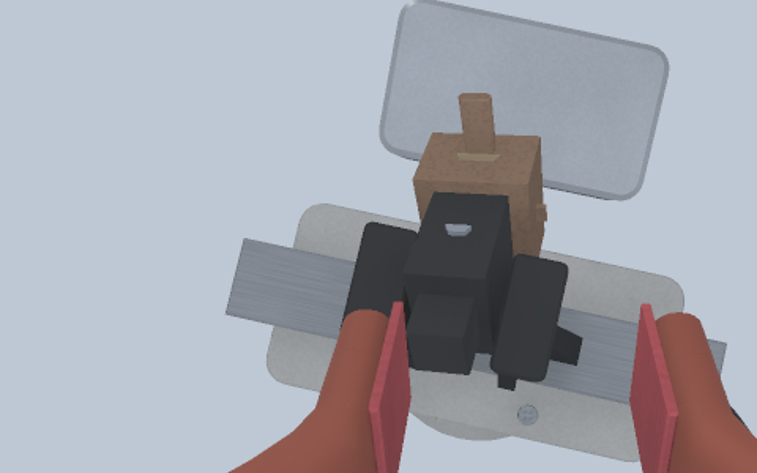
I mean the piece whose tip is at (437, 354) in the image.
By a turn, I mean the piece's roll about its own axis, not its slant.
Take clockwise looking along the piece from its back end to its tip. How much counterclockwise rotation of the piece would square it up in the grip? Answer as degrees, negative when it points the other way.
12
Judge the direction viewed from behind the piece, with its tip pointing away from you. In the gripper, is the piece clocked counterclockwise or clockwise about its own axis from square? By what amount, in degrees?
Clockwise, 12 degrees
